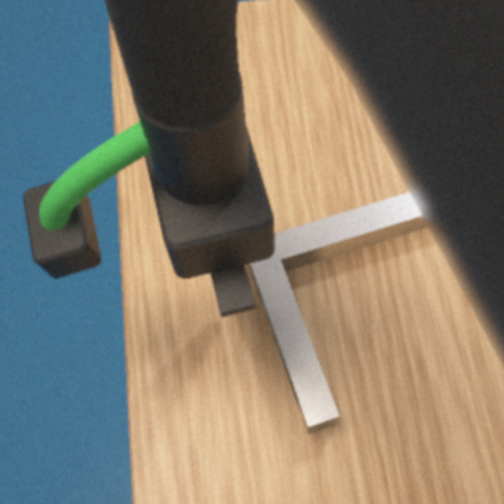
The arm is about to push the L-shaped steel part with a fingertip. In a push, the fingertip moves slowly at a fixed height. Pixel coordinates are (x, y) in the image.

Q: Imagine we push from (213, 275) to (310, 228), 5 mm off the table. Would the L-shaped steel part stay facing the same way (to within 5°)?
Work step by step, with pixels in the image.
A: In the image, it goes mostly right.
The center of mass is at (332, 274).
The push's line passes above the center of mass.
Pushing right, above the center of mass, turns it clockwise.
Answer: No.
